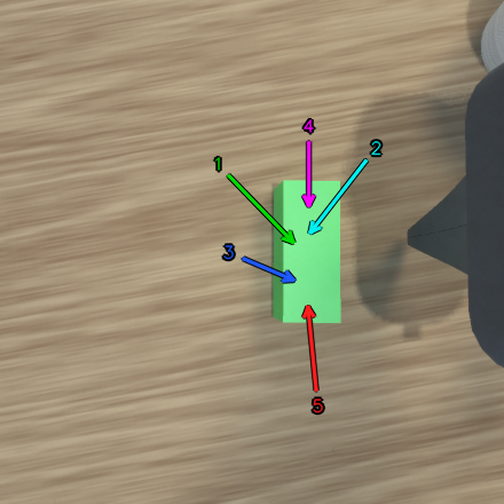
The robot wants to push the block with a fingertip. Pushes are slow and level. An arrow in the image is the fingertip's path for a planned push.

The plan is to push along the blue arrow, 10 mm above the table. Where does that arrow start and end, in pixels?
From (243, 258) to (293, 280)

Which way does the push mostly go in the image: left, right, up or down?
right

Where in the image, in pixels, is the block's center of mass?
(305, 252)

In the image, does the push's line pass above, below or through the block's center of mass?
Below it

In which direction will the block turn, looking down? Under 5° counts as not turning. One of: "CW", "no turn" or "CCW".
CCW
